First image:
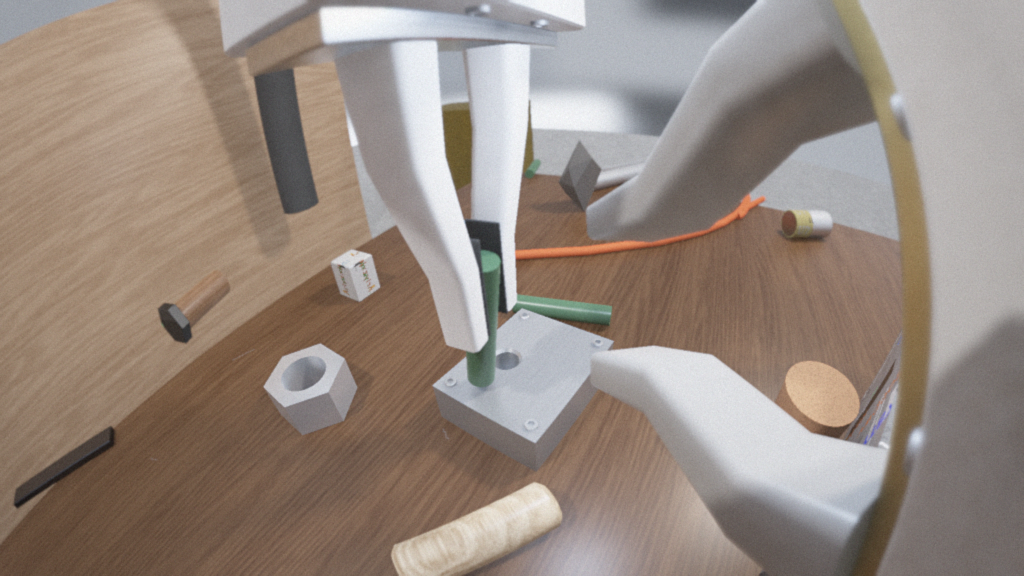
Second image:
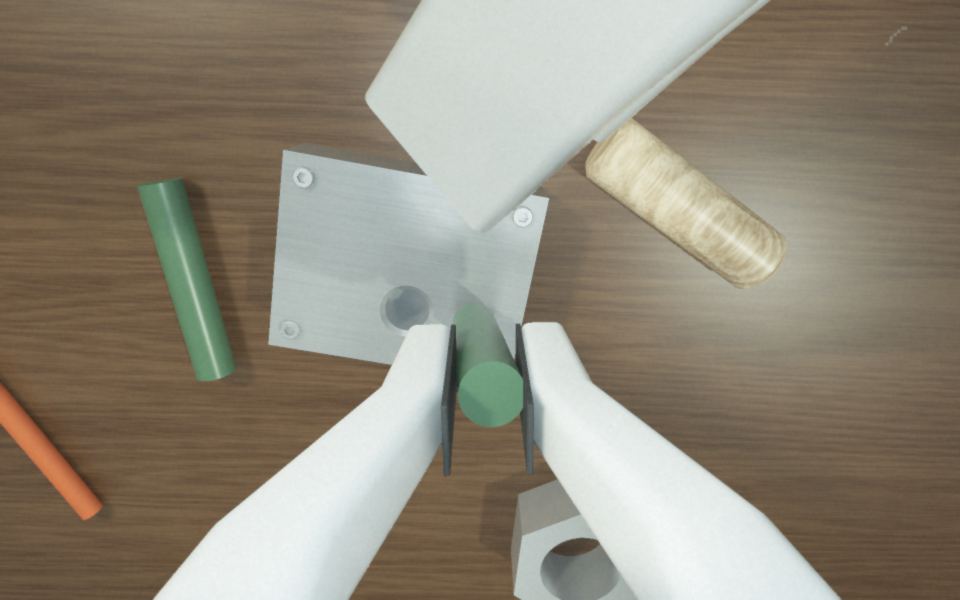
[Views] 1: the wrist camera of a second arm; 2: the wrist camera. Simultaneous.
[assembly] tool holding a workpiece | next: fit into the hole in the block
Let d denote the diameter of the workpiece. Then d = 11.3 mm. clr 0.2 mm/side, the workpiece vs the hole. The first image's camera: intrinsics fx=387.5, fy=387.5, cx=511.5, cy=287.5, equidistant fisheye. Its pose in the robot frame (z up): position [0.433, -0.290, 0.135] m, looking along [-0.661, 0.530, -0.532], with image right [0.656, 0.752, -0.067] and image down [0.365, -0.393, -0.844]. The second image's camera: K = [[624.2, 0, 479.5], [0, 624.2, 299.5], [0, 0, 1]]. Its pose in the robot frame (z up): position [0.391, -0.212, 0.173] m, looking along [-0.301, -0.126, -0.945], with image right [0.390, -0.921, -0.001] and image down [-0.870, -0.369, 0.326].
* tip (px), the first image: [481, 376]
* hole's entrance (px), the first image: [505, 358]
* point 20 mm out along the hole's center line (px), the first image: [502, 322]
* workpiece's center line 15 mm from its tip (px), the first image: [481, 351]
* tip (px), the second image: [474, 325]
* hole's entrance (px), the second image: [406, 311]
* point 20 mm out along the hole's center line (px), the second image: [397, 341]
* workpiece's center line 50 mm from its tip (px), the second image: [489, 383]
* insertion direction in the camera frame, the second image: [0.00, -0.33, 0.95]
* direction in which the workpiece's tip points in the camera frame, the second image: [-0.06, -0.16, 0.98]
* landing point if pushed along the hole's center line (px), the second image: [474, 318]
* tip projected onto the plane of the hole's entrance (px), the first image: [482, 384]
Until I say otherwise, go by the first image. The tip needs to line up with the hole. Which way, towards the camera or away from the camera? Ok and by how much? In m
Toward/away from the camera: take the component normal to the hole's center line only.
away, 0.0137 m
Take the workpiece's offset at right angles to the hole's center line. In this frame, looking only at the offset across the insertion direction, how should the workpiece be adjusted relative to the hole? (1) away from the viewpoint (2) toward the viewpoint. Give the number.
1
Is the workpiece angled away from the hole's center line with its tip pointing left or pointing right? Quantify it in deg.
left, 6°
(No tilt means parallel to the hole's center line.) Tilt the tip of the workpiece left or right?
Right
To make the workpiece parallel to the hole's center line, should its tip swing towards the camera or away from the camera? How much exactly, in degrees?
towards, 8°
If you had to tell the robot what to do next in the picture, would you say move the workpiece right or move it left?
I'd say move it right.
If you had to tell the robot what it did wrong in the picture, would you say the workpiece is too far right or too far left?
I'd say it's too far left.
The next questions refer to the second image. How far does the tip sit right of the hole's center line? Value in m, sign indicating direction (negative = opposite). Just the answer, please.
0.0176
